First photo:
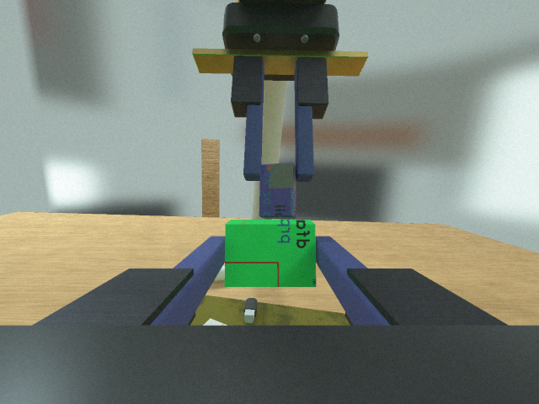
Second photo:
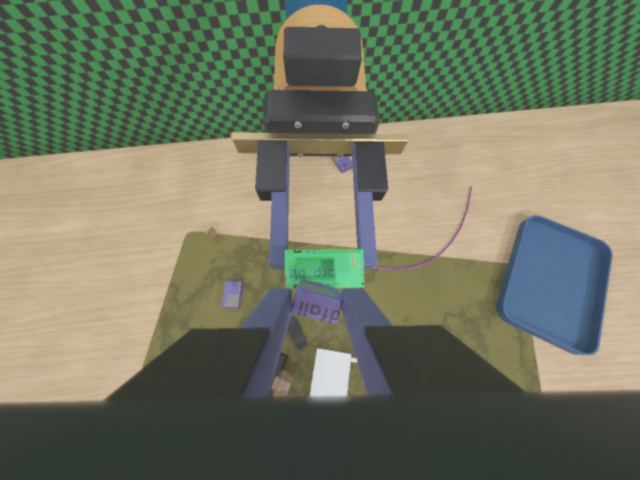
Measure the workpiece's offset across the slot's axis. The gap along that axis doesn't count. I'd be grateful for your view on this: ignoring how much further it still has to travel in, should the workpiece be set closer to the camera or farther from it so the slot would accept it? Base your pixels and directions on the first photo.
closer
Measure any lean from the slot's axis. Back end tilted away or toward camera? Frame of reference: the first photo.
away
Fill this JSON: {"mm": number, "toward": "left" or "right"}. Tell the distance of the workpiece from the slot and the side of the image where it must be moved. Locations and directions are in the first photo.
{"mm": 1.3, "toward": "right"}
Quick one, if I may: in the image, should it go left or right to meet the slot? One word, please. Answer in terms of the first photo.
right
